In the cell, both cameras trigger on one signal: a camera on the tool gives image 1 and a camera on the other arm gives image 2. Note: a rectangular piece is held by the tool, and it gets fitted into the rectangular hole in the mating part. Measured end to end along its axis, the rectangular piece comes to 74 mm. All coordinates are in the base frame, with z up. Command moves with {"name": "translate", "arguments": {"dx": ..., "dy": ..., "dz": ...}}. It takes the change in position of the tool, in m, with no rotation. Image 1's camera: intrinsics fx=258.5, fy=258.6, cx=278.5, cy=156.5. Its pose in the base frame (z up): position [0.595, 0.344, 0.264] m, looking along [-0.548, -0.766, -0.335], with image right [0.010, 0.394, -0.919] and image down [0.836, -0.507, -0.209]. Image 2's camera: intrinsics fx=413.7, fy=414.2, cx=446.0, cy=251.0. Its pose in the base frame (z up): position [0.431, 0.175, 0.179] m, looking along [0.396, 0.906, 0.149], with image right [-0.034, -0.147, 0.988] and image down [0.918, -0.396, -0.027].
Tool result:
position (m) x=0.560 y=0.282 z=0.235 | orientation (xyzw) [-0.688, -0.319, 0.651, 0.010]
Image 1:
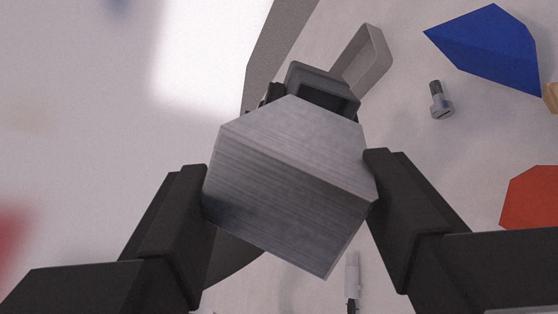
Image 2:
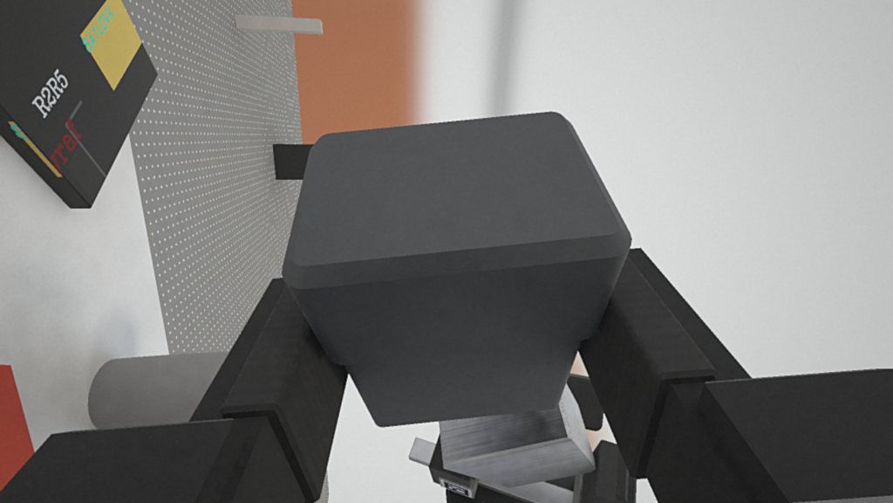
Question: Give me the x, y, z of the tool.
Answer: x=0.560 y=0.282 z=0.235
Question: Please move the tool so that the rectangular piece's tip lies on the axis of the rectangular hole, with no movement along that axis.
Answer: {"name": "translate", "arguments": {"dx": 0.001, "dy": 0.002, "dz": -0.009}}
